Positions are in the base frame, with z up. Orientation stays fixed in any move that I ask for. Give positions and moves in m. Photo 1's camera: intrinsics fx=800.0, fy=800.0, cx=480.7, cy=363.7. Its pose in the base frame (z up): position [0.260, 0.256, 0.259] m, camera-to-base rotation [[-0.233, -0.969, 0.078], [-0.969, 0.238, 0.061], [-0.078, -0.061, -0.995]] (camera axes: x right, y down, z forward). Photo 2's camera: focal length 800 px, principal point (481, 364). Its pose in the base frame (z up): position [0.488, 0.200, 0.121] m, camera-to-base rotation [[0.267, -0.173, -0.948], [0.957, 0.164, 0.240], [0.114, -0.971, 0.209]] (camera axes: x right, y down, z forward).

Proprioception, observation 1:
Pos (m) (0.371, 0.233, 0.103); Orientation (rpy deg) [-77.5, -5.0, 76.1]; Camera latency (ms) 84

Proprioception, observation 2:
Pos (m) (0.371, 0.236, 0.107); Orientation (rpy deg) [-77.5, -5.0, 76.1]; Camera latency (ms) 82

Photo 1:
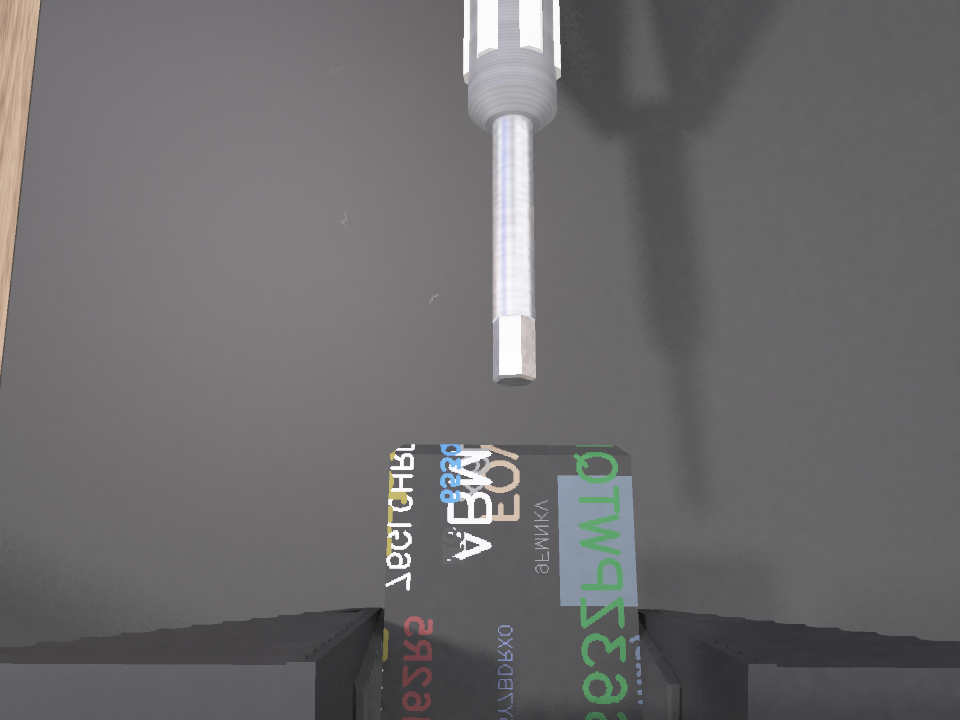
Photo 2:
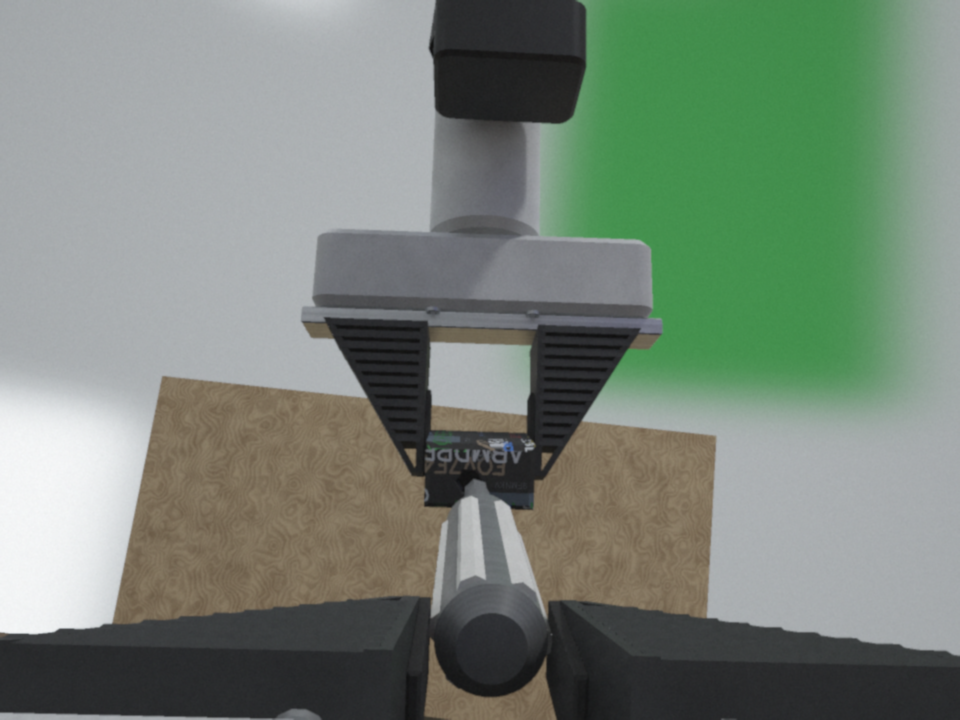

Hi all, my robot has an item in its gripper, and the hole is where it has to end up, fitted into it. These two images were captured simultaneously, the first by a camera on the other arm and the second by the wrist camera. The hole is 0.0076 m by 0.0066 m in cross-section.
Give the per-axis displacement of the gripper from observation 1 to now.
(0.000, 0.003, 0.004)

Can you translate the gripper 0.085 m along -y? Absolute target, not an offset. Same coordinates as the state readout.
(0.371, 0.151, 0.107)

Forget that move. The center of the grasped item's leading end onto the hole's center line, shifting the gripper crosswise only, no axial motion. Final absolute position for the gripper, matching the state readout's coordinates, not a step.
(0.371, 0.234, 0.107)
